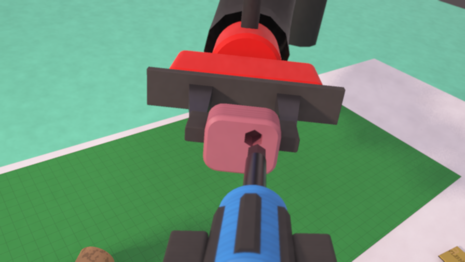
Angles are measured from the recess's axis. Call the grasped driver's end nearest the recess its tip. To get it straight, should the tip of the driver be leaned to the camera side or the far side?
Lean it 6° to the camera side.
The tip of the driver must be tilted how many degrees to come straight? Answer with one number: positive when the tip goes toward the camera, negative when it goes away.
+6°
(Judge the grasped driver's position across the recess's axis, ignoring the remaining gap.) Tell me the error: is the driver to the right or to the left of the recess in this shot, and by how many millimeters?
To the right, 1.3 millimeters
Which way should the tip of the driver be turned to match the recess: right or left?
Left
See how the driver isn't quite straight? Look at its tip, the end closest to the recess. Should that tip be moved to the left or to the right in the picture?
Left
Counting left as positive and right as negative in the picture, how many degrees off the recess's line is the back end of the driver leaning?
2°
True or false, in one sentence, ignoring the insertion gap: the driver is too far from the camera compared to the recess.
True, it is too far from the camera.
